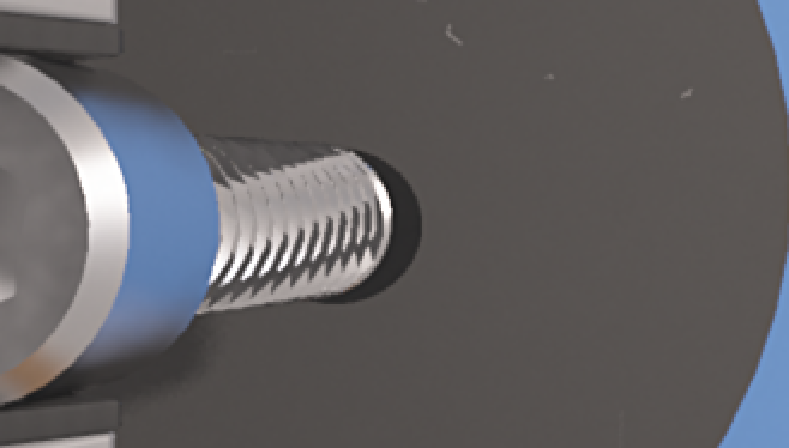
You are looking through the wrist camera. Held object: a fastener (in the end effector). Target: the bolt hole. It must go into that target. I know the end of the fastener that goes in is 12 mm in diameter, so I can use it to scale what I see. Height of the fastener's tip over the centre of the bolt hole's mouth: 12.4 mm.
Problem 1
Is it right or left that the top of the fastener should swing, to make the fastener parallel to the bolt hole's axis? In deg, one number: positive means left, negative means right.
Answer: -21

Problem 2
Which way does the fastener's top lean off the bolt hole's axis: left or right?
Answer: left

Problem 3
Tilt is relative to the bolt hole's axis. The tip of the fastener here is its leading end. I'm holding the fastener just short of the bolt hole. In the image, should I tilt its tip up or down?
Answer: Down

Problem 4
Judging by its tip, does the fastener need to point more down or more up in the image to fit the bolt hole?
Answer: down

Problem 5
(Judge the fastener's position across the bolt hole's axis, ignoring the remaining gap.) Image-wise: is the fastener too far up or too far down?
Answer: Too far down

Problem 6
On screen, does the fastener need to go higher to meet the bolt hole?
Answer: Yes

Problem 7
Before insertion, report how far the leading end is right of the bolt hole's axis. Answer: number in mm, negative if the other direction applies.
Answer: 0
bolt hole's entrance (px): (337, 225)
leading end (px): (319, 221)
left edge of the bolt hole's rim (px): (249, 223)
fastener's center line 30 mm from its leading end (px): (48, 227)
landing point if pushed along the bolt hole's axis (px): (336, 234)
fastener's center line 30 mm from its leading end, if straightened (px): (260, 173)
